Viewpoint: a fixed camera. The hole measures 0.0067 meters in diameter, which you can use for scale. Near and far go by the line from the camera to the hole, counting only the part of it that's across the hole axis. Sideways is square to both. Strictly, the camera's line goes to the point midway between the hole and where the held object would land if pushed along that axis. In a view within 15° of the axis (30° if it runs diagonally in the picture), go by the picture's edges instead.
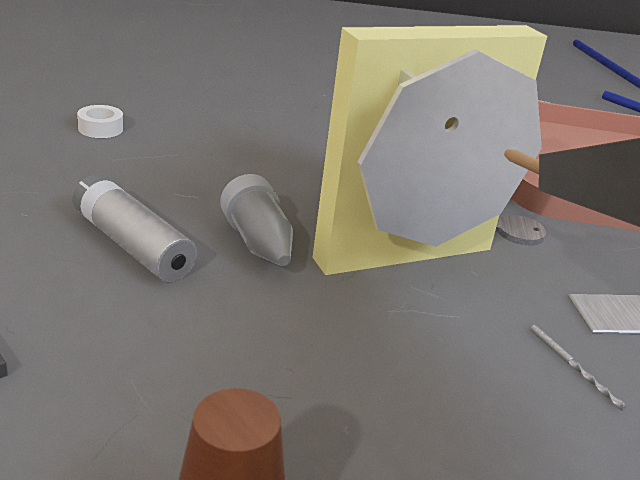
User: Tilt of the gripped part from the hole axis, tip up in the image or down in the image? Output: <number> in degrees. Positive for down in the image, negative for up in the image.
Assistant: 11
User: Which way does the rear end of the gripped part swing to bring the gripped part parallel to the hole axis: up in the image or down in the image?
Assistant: Down
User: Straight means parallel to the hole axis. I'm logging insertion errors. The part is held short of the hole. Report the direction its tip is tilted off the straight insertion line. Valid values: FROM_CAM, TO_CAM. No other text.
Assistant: TO_CAM
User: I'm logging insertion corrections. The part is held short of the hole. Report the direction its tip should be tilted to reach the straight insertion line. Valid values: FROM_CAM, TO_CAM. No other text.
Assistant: FROM_CAM
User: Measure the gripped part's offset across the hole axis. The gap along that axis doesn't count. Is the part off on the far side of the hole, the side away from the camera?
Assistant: Yes
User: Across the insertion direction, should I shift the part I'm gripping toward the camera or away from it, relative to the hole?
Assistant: I should shift it toward the camera.
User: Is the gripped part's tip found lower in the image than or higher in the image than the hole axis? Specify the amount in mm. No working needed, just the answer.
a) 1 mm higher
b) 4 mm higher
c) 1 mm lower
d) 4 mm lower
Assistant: b
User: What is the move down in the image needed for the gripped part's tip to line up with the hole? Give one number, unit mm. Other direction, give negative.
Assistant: 4
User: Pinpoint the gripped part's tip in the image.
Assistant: (506, 152)
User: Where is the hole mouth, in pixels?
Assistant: (451, 124)
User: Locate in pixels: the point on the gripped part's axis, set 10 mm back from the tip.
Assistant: (528, 162)
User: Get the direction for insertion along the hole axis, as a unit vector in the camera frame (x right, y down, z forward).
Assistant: [-0.41, -0.51, 0.76]
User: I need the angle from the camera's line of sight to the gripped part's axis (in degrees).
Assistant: 64
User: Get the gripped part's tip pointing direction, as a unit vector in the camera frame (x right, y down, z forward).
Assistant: [-0.70, -0.44, 0.56]
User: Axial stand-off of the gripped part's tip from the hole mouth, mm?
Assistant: 32 mm
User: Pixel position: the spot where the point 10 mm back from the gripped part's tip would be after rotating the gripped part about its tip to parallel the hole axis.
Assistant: (522, 164)
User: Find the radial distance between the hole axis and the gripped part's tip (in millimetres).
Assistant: 5
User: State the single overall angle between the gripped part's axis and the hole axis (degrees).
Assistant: 21
